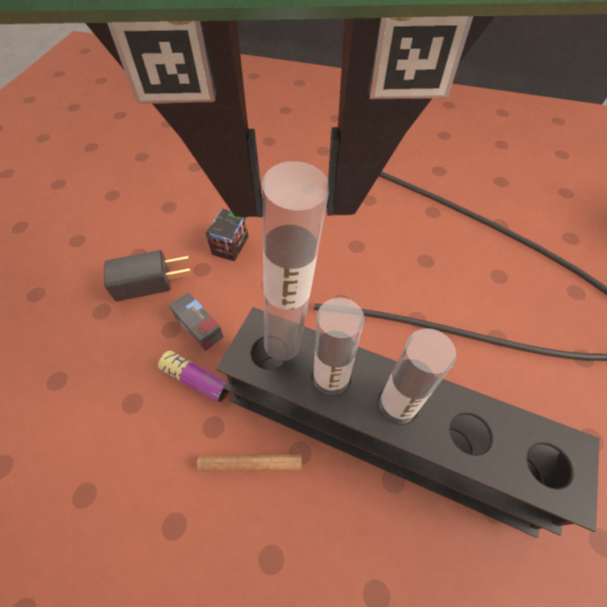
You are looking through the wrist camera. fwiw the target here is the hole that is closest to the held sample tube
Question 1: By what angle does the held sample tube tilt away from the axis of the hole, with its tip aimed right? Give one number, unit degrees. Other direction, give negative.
-3.9
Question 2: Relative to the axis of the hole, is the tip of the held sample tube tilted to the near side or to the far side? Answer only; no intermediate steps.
far side
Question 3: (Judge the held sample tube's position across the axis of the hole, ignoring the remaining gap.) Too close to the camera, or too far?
Too close.
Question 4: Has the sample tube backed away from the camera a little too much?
No
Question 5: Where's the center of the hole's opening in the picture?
(269, 352)
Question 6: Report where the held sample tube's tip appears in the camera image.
(282, 344)
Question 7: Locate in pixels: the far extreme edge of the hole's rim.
(267, 336)
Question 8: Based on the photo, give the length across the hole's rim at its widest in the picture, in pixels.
36
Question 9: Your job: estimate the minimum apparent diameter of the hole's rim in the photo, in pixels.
32
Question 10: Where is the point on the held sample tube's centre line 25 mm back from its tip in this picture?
(284, 324)
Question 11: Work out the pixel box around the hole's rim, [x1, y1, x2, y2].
[251, 336, 287, 368]
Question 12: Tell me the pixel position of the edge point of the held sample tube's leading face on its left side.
(266, 346)
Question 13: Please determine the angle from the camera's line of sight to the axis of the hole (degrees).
26.2
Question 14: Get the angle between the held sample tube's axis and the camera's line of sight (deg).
23.4
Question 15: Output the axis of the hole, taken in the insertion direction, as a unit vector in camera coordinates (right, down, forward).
[0.01, 0.54, 0.84]
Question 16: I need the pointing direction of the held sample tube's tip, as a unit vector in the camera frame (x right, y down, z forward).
[-0.07, 0.49, 0.87]
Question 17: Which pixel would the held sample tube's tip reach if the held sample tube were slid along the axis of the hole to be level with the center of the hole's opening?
(283, 354)
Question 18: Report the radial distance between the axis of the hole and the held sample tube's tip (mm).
8
